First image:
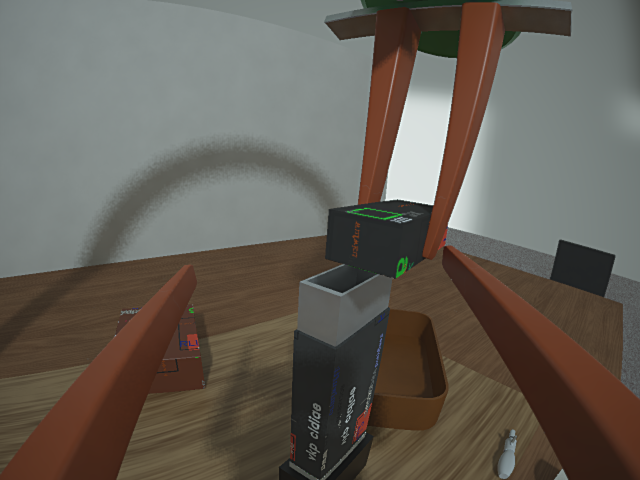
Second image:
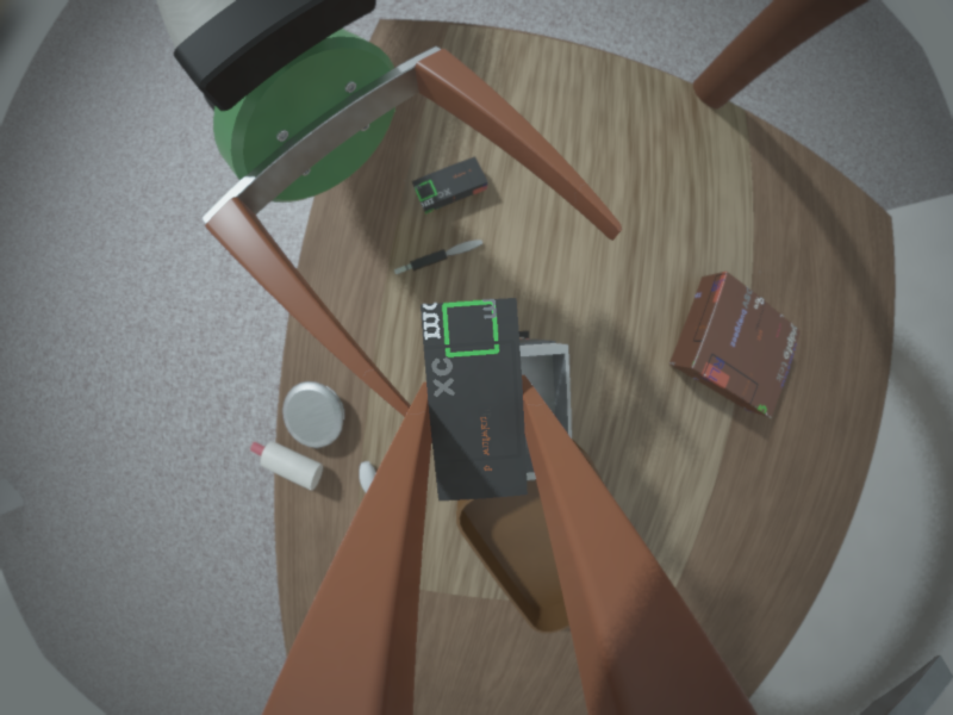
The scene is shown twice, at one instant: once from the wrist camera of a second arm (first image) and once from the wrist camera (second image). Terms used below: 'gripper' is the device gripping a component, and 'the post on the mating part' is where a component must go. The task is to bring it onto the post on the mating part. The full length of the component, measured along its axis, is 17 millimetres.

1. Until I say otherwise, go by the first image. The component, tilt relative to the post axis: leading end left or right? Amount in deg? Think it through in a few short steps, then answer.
Leading end at [394, 251]
10 mm back along its center line: [397, 225]
If it were straight, that would be at [397, 225]
The difference has a component of 0.0 px right
At about 2.69 px/mm, that's 0.0 / 2.69 = 0.0 mm
Its rear end leans asin(0.0 / 10) = 0° that way
=> 0°
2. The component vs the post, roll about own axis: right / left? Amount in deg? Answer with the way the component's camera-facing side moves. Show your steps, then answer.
Across its leading end, its midline runs from [365, 244] to [425, 259]
Matched to the post, that would run from [365, 244] to [425, 259]
So it's rolled about 0°
=> 0°
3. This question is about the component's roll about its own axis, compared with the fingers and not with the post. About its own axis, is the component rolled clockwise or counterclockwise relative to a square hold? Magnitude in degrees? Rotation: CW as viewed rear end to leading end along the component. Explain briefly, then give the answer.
Across its leading end, its midline runs from [365, 244] to [425, 259]
Square in the fingers, that would run from [365, 244] to [425, 259]
So it's rolled about 0°
=> 0°
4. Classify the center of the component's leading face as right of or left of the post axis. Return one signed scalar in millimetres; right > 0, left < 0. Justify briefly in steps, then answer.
Leading end at [394, 251], post at [351, 273]
Gap along the axis ≈ 18.8 mm
Pushed straight on, it lands at [387, 297]
Its miss has a component of 38.6 px right
Scale that way ≈ 2.34 px/mm
Offset = 38.6 / 2.34 = 16.5 mm
=> +16.5
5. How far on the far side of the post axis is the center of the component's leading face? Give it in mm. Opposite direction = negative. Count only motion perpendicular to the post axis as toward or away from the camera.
-22.1
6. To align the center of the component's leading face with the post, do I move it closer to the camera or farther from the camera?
farther
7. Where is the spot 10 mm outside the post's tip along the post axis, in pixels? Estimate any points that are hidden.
[353, 252]
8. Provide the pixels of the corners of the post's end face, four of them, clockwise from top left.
[299, 281], [359, 257], [394, 266], [340, 296]
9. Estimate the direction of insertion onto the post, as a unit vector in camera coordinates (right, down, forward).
[-0.07, 0.97, 0.25]
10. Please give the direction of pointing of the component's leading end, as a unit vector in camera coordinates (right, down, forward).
[-0.07, 0.97, 0.25]
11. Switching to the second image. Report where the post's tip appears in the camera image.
[543, 415]
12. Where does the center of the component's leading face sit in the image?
[475, 394]
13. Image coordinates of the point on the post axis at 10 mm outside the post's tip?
[549, 421]
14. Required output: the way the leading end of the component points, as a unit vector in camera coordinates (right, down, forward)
[-0.01, -0.07, 1.00]
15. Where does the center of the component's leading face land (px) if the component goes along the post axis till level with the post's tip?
[474, 386]
